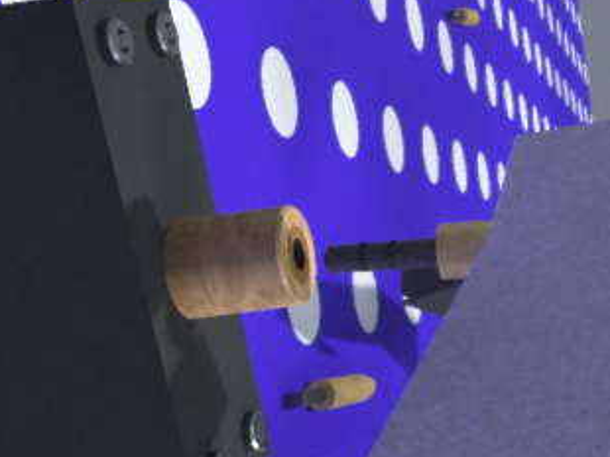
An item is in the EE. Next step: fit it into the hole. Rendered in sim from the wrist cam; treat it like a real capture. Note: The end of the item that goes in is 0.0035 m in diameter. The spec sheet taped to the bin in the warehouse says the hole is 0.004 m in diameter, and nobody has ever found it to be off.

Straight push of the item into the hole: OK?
No. Swing the item's tail end 3° toward the top of the picture, pivoting on its tip. Shift the item 1.0 mm toward the top of the picture and 1.7 mm to the near side. Then guide it straight in.
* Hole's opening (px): [298, 254]
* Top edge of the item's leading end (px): [325, 249]
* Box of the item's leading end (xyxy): [323, 249, 329, 269]
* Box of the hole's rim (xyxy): [292, 238, 304, 271]
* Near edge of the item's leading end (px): [323, 260]
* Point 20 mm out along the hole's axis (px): [463, 233]
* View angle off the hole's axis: 70°
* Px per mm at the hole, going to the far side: 3.0
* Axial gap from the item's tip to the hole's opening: 2.7 mm
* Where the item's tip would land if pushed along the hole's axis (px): [304, 262]
